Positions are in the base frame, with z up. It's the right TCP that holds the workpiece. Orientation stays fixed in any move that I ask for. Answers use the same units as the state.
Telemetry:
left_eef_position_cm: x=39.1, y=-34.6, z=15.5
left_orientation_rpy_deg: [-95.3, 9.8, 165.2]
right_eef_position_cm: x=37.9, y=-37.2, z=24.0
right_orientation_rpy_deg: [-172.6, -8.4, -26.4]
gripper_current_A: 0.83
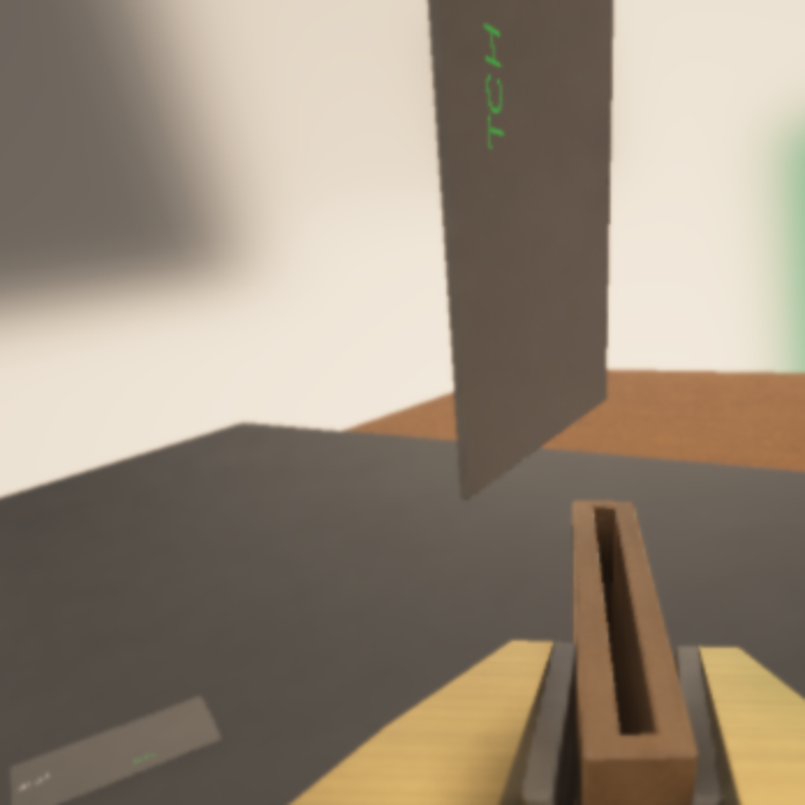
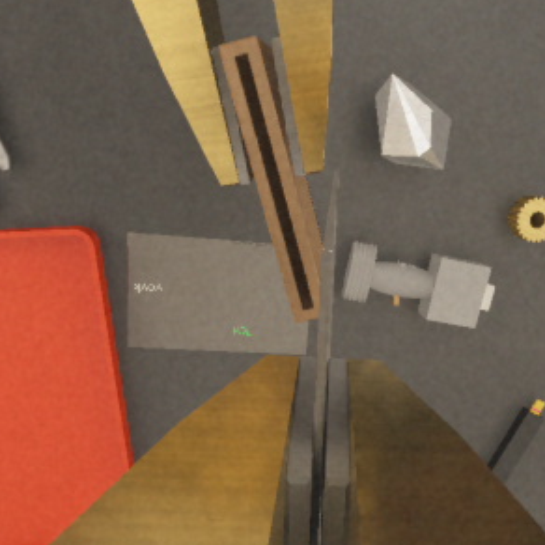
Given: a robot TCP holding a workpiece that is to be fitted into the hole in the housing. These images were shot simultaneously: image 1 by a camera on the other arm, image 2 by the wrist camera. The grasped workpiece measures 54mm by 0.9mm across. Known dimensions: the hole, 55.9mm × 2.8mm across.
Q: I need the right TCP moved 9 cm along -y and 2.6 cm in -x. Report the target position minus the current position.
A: x=-2.6, y=-9.0, z=0.0
